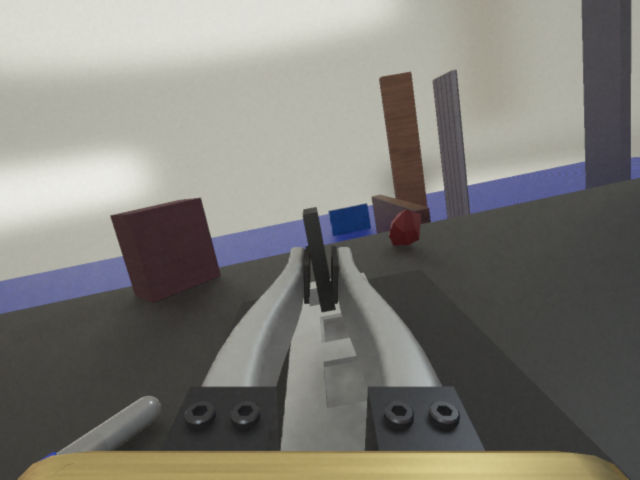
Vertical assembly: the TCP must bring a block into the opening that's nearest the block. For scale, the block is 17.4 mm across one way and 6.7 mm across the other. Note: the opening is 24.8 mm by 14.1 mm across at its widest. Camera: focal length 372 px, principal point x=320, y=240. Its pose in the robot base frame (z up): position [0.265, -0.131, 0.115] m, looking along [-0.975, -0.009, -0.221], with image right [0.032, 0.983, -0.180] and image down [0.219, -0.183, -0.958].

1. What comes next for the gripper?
Shift the block 3 mm right. Then guide it straight in.
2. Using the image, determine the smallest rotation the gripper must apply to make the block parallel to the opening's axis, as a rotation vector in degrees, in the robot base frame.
[0, 0, 0]
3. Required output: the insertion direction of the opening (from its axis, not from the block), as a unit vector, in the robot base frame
[0.00, 0.00, -1.00]
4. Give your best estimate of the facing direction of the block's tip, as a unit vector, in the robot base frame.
[0.00, 0.00, -1.00]
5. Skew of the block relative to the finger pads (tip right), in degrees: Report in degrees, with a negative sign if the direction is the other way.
10.4
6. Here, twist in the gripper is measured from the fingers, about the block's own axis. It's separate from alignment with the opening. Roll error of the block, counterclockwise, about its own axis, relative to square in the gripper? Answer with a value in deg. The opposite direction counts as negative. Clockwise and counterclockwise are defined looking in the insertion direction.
1.9
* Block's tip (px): x=327, y=304
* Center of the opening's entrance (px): x=338, y=325
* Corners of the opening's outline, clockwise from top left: x=322, y=317, x=349, y=312, x=355, y=335, x=324, y=340
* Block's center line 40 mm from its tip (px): x=312, y=222
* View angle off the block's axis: 67.2°
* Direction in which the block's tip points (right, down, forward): [0.18, 0.96, 0.22]
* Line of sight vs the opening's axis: 64.0°
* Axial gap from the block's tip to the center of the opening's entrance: 13 mm
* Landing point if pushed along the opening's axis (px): x=332, y=328
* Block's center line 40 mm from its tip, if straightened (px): x=312, y=222
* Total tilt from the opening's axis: 0.2°
